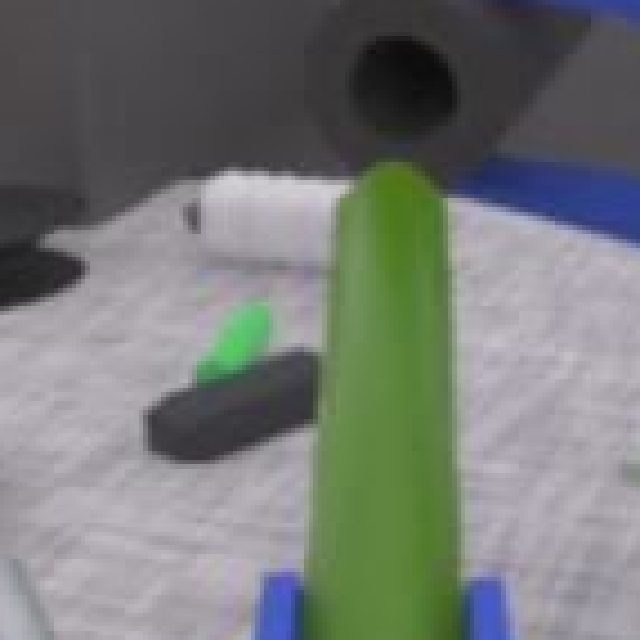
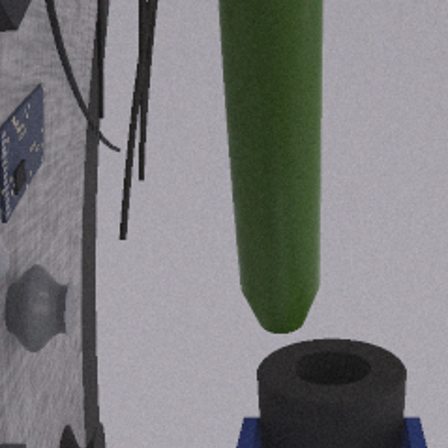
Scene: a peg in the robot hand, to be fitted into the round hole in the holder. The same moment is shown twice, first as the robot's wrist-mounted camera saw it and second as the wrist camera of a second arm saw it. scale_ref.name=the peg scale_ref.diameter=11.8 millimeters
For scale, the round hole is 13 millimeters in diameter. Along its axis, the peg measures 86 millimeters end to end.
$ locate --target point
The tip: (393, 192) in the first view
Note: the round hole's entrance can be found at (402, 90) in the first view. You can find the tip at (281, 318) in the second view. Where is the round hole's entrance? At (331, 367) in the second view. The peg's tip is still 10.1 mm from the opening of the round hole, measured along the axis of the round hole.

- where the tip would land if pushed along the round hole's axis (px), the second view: (284, 376)
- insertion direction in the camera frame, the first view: [0.32, -0.60, 0.73]
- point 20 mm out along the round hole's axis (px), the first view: (336, 153)
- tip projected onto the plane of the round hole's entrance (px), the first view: (423, 158)

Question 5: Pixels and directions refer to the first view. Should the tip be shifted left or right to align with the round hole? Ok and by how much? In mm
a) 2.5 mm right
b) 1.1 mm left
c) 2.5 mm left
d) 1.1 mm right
c

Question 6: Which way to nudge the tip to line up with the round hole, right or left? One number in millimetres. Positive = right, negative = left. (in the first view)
-2.5

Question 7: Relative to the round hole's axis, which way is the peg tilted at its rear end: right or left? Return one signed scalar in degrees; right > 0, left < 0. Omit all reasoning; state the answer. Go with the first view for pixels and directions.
19

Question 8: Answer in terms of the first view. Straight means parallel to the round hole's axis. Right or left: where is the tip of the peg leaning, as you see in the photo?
left

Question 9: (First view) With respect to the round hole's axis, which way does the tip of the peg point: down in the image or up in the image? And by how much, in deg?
up, 1°

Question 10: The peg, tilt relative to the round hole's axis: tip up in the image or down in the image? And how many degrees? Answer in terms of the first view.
up, 1°
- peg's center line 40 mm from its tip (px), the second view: (272, 68)
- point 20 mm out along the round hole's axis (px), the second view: (331, 250)
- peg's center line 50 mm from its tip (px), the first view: (386, 451)

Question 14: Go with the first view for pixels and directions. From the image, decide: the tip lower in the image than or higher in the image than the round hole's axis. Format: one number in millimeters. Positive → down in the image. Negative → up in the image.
8.0
